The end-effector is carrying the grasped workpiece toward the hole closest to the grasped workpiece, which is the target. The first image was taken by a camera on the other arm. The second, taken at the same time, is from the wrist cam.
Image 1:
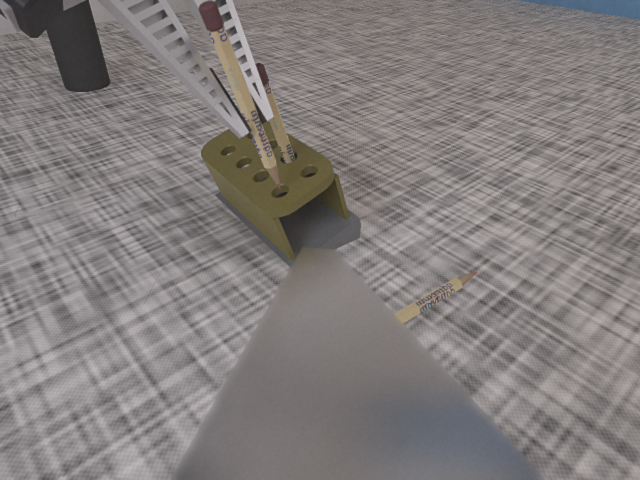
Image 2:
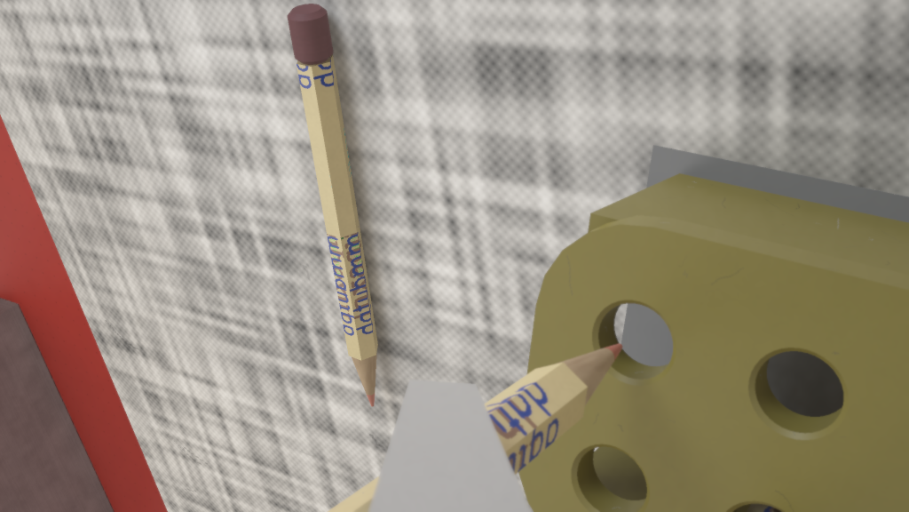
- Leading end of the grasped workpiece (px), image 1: (280, 188)
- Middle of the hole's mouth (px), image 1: (280, 190)
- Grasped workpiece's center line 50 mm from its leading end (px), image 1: (249, 112)
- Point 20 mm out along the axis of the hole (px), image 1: (269, 163)
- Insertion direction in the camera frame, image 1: [0.23, 0.65, 0.72]
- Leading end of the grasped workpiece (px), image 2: (619, 346)
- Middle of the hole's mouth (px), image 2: (633, 343)
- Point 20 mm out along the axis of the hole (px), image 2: (565, 395)
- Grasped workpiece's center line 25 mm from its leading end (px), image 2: (528, 415)
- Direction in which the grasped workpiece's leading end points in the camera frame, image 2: [0.53, -0.22, 0.82]
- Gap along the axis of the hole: 0.0020 m
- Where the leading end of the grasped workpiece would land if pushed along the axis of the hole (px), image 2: (625, 341)
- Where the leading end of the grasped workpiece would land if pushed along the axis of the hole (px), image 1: (281, 191)
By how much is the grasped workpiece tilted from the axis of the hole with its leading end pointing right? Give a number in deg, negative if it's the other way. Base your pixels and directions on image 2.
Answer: 0
